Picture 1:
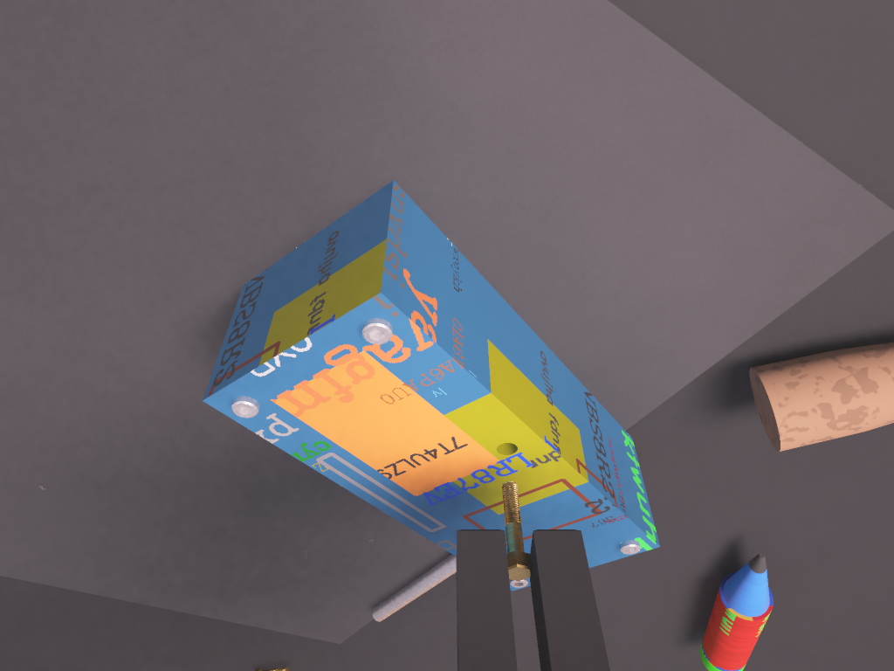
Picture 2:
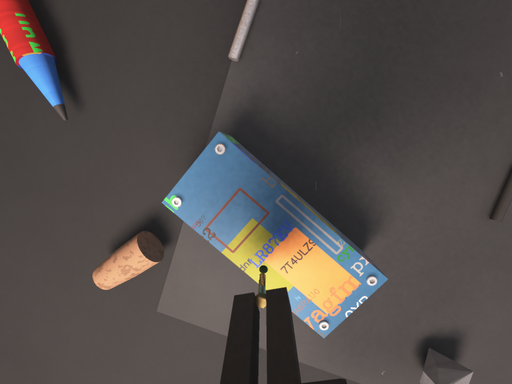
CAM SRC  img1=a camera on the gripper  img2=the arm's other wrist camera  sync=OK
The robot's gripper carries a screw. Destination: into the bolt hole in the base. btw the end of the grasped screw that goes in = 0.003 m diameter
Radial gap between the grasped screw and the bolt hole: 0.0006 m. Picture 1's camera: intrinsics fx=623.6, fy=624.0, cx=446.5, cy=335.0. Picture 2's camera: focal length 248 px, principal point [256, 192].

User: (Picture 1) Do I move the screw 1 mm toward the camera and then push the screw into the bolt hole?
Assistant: No. Tilt the screw's rear end 5 deg away from the camera, pivoting on its tip. Then make that move, and push it straight in.
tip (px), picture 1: [509, 485]
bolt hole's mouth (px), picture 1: [507, 449]
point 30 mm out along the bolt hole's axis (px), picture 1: [519, 602]
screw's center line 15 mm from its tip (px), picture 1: [516, 557]
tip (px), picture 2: [262, 275]
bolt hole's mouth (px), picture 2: [263, 269]
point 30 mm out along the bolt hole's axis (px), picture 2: [260, 308]
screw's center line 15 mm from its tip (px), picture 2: [261, 297]
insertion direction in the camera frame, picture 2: [0.06, -0.16, 0.98]
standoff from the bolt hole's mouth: 8 mm
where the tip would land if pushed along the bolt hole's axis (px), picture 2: [263, 267]
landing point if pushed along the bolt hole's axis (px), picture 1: [506, 451]
